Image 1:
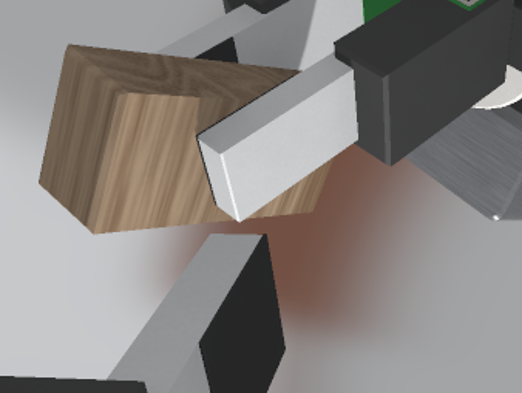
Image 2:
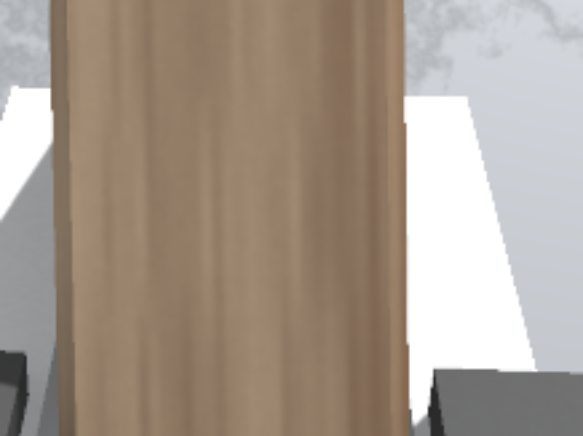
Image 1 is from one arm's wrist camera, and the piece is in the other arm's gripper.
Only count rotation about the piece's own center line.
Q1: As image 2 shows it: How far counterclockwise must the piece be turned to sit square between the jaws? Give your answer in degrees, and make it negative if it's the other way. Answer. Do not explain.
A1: -2.9
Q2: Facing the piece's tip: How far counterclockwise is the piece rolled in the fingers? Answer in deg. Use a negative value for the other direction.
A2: -2.9
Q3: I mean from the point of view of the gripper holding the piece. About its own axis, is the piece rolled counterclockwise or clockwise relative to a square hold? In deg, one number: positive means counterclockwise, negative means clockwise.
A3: 2.9
